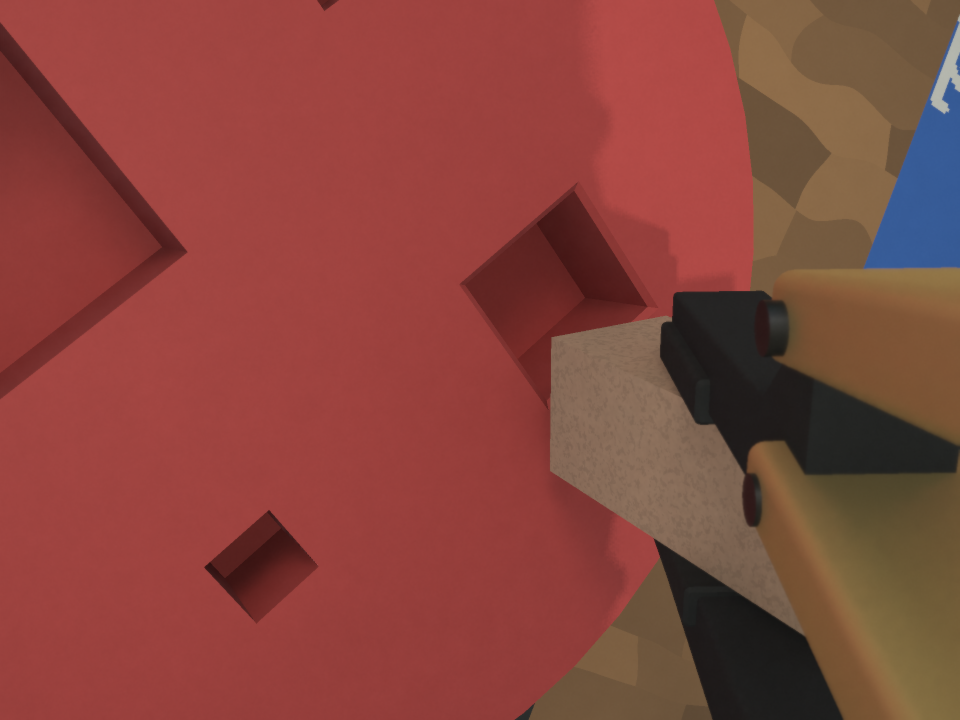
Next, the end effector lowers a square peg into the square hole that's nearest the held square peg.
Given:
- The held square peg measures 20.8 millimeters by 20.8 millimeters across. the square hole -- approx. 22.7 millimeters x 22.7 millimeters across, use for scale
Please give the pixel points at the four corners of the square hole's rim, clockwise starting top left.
(467, 285), (577, 190), (651, 307), (549, 401)
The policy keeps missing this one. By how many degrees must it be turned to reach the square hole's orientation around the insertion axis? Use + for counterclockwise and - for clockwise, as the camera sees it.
32°
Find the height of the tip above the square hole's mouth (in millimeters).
4.9
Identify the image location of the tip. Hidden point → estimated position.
(606, 391)
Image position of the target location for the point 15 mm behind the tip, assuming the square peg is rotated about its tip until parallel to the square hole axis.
(663, 407)
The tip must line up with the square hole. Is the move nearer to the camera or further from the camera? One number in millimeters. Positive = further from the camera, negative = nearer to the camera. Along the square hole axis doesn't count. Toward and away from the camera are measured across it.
-8.0
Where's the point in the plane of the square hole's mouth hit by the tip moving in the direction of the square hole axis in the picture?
(589, 386)
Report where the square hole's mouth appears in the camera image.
(563, 296)
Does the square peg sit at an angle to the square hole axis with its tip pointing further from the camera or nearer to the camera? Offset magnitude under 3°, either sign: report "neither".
Nearer
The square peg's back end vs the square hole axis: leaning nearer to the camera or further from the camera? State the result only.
Further
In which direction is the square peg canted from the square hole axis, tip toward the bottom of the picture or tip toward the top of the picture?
Up
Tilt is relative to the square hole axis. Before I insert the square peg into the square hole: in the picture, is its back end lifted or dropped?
Dropped
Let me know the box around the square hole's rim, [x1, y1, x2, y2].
[467, 190, 651, 401]
